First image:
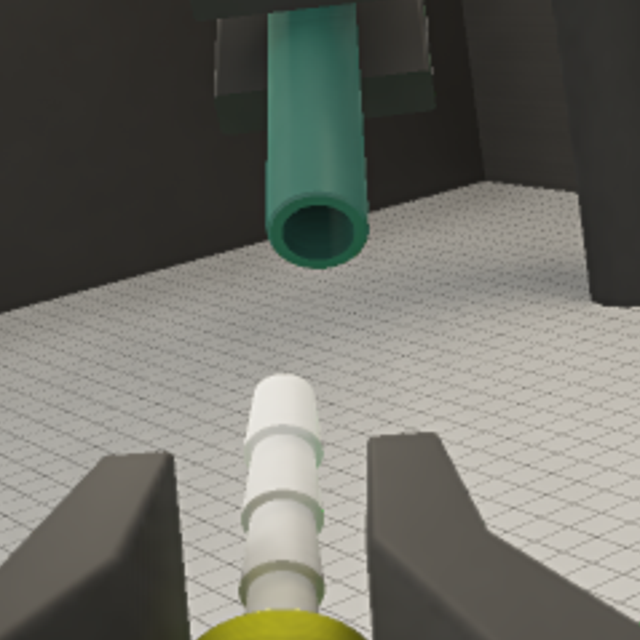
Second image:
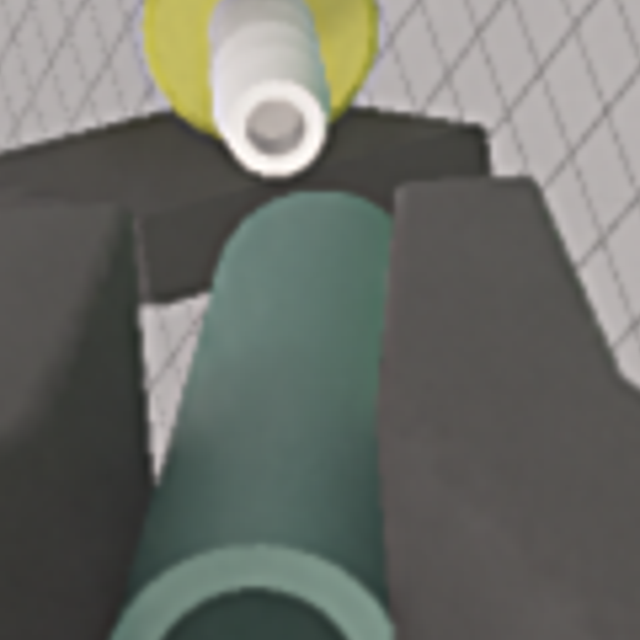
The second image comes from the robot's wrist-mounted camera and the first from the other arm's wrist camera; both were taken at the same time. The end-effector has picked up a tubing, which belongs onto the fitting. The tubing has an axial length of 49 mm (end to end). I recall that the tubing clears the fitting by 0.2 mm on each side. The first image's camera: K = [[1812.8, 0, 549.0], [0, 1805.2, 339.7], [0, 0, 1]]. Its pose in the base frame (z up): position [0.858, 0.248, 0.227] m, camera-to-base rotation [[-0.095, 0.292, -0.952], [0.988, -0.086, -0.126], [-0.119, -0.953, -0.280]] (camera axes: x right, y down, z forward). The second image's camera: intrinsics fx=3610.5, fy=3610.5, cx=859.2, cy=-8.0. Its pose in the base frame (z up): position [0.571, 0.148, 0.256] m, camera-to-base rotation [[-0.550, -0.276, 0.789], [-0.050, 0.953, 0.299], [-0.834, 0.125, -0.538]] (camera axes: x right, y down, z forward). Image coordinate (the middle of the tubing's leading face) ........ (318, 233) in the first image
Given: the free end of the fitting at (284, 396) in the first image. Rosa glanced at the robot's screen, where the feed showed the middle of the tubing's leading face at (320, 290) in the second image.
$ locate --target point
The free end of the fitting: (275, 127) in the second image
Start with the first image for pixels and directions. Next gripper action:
Swing the tubing's rear end 5° farther from the camera, pivoting on its leading end. Move the tubing 3 mm left and 1 mm closer to the camera. Then slide it straight on.
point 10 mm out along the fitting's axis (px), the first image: (285, 319)
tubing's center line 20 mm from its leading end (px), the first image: (314, 101)
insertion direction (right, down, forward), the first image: [0.11, 0.62, -0.78]
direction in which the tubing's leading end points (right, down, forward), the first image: [0.11, 0.68, -0.72]
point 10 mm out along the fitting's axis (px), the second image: (281, 169)
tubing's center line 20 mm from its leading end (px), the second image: (299, 420)
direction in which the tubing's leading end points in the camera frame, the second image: [-0.11, -0.16, 0.98]
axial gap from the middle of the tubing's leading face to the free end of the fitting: 23 mm
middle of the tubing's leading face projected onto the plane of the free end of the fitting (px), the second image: (301, 178)
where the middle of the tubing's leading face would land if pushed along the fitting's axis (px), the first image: (320, 402)
